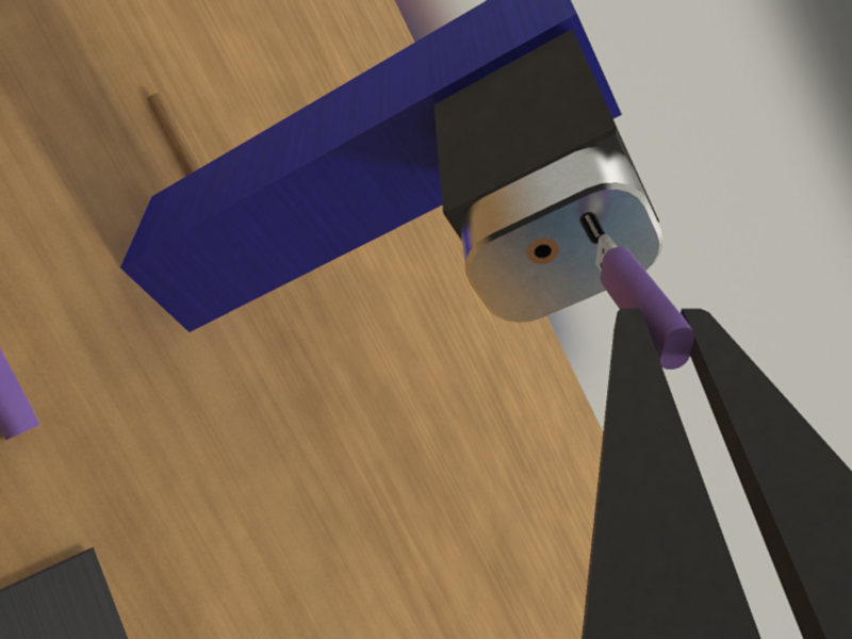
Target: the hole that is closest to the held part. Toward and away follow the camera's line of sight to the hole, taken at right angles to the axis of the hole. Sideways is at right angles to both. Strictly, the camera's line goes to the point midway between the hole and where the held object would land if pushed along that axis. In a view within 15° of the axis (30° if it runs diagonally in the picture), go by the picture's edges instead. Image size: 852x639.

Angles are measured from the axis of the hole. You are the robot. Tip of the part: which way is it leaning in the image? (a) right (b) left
b

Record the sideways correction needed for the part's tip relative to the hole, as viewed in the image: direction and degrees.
Right, 11°

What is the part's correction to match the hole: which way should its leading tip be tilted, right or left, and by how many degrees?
Right, 11 degrees

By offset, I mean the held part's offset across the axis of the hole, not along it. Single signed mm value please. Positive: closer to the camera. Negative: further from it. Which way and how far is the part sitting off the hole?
-3.1

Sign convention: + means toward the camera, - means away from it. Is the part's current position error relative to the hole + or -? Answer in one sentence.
The error is -.

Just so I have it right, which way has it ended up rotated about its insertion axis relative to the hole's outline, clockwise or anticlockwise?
Clockwise

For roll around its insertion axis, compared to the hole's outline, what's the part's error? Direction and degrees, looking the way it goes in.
Clockwise 30°

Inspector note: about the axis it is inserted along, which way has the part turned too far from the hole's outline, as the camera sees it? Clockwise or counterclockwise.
clockwise
